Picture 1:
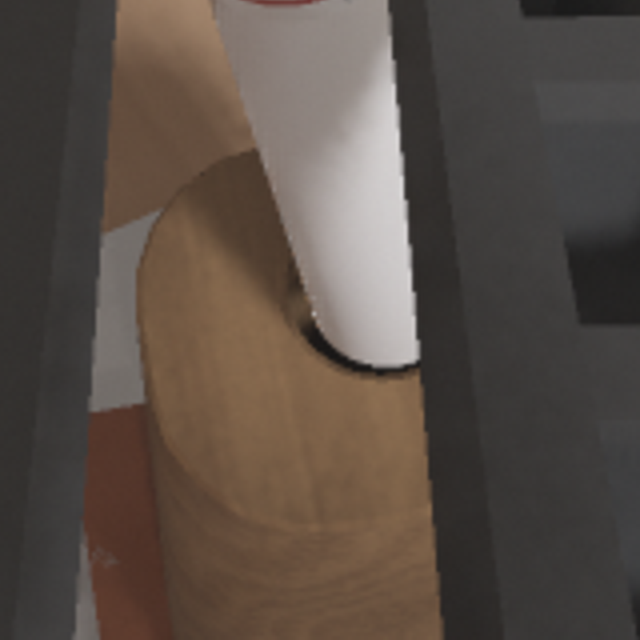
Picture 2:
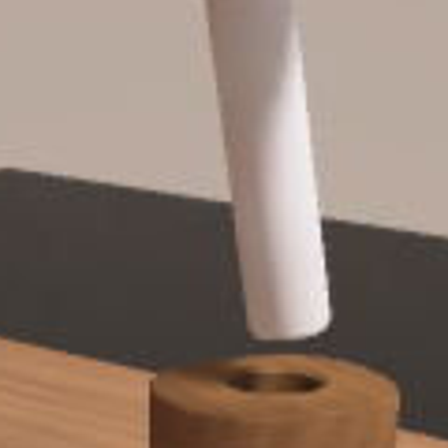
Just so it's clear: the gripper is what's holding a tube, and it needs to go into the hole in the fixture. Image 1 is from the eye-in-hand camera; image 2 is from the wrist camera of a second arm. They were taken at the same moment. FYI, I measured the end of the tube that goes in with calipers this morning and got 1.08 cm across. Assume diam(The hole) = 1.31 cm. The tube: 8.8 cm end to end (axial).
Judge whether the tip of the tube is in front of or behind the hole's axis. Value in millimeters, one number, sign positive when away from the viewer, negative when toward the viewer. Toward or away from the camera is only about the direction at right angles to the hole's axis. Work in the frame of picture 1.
-4.6

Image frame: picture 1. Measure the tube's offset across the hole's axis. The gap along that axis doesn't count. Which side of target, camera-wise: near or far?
Near.
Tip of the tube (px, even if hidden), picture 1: x=390, y=294
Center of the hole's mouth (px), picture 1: x=377, y=281
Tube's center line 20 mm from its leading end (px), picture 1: x=353, y=150
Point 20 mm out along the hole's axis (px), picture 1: x=390, y=145
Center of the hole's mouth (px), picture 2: x=274, y=379
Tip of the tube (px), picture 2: x=290, y=328
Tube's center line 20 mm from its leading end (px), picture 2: x=271, y=177
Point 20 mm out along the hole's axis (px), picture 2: x=278, y=231
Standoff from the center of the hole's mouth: 8.1 mm
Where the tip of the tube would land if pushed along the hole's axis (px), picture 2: x=288, y=388
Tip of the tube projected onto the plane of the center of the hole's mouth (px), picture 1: x=385, y=344

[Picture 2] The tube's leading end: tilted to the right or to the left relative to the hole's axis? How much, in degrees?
9 degrees right

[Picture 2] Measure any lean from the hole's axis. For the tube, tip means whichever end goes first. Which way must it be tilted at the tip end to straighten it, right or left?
left

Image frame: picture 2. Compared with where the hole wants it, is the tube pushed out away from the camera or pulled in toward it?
Pulled in

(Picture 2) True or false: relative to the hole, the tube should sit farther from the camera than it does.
True
